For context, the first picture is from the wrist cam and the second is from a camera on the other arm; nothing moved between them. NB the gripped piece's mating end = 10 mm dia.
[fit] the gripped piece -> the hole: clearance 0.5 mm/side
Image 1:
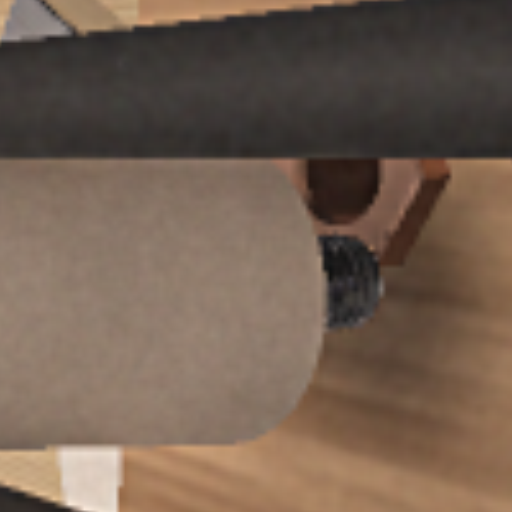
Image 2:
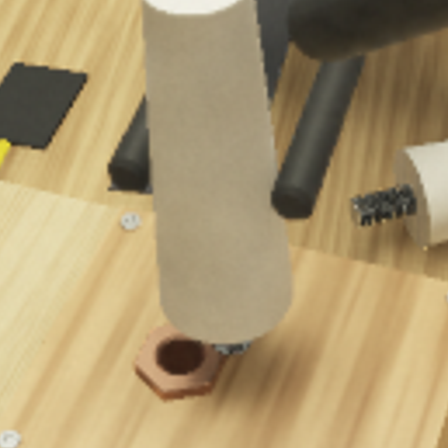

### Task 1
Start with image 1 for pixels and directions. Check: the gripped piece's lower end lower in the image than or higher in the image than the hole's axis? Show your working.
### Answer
Tip at (348, 280), hole at (336, 167)
Gap along the axis ≈ 3.2 mm
Pushed straight in, it lands at (370, 279)
Its miss has a component of 113.4 px toward the bottom of the picture
Scale that way ≈ 9.41 px/mm
Offset = 113.4 / 9.41 = 12.1 mm
So: lower
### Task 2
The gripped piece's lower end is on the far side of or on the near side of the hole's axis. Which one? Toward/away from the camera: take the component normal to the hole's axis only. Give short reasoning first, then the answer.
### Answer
Image 1: tip at (348, 280), hole at (336, 167)
Image 2: tip at (231, 340), hole at (179, 354)
Let g be the gap along the axis, d the offset away from image 1's camera, and s the offset downward in image 1
s ≈ 12.1 mm
In image 1 it looks -1.1 mm out along the axis: 0.7 g + 0.71 d - 0.03 s = -1.1
In image 2 it looks 1.4 mm out along the axis: 0.61 g - 0.74 d - 0.3 s = 1.4
Solving: g = 3.2 mm, d = -4.2 mm
So: near side
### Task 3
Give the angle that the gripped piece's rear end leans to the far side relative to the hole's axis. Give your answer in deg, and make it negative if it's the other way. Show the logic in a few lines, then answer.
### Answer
Tip at (348, 280)
30 mm back along its center line: (117, 292)
If it were straight, that would be at (117, 292)
The difference has a component of 0.0 px to the far side
At about 6.58 px/mm, that's 0.0 / 6.58 = 0.0 mm
Its rear end leans asin(0.0 / 30) = 0° that way
So: 0
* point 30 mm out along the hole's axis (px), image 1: (112, 168)
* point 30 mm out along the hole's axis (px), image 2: (166, 273)
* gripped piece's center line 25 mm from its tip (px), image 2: (224, 271)
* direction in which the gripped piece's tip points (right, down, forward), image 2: [0.04, 0.65, 0.76]
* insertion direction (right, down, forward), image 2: [0.04, 0.65, 0.76]
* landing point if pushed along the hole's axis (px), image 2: (232, 348)
